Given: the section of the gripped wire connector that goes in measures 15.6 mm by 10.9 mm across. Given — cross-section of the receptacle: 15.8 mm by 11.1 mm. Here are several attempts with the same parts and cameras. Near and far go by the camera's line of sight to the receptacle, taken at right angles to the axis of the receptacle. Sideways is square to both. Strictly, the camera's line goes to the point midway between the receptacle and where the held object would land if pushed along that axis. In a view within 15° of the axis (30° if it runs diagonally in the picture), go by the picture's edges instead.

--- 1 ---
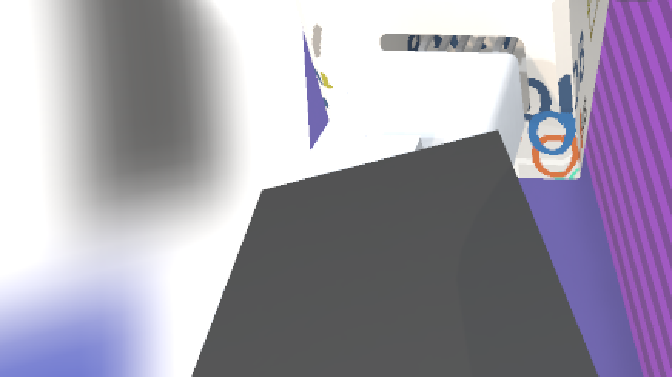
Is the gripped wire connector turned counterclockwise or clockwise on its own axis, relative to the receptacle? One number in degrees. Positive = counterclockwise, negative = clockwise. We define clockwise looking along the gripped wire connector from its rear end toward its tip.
0

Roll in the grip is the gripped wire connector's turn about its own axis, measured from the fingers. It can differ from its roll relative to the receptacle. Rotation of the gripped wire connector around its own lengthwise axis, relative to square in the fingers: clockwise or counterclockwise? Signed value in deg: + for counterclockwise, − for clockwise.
0

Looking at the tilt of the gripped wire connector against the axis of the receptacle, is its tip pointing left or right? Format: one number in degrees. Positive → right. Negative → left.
0
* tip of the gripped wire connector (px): [450, 89]

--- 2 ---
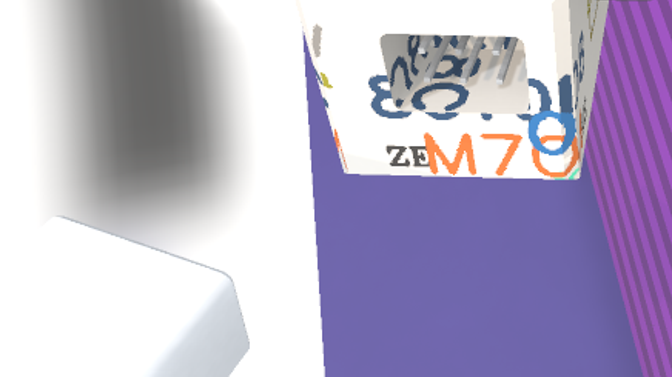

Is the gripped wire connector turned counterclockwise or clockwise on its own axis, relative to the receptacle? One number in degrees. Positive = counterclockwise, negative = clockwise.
-9

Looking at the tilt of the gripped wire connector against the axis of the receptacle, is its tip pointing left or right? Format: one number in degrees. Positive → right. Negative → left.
9
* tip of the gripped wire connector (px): [157, 282]
